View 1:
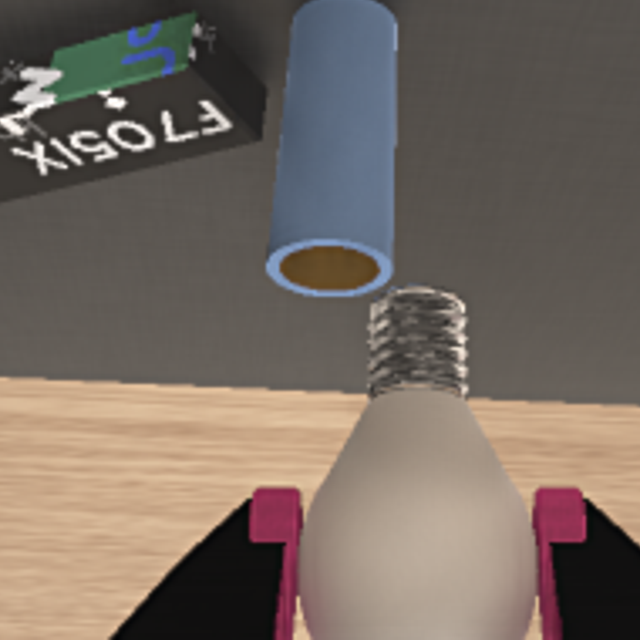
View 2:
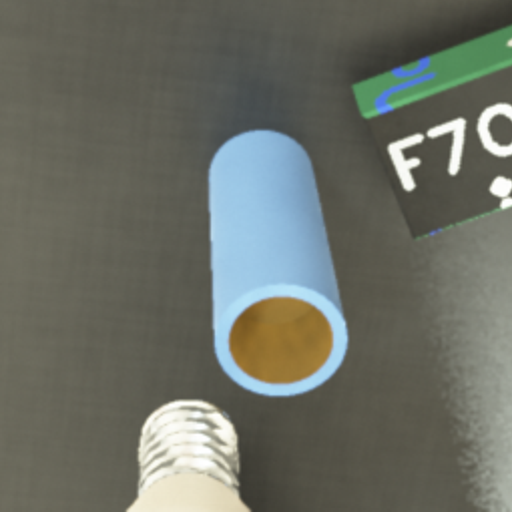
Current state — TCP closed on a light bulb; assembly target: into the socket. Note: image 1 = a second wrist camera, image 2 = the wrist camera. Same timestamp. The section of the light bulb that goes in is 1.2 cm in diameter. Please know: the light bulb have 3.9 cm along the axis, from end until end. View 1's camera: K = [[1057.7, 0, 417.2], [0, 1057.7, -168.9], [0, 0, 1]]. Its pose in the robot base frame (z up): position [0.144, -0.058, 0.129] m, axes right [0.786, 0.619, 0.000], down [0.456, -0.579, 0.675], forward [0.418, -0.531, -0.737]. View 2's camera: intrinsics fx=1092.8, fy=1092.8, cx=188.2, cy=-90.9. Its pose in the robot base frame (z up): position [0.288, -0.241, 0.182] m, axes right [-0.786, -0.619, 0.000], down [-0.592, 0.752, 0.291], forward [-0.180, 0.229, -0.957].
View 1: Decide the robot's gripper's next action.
Shift the light bulb 11.5 mm left and 8.1 mm away from the camera. Then slide it straight in.
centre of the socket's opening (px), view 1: (329, 269)
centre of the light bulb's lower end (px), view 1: (417, 304)
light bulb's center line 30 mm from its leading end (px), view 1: (417, 597)
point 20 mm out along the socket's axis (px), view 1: (319, 432)
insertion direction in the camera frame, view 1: [0.00, -0.68, 0.74]
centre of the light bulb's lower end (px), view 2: (188, 436)
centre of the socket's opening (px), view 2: (280, 341)
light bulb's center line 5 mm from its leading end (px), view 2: (188, 467)
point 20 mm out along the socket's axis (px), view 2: (295, 462)
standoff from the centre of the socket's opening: 8.0 mm
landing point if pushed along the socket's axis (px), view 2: (188, 389)
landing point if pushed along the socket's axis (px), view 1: (417, 242)
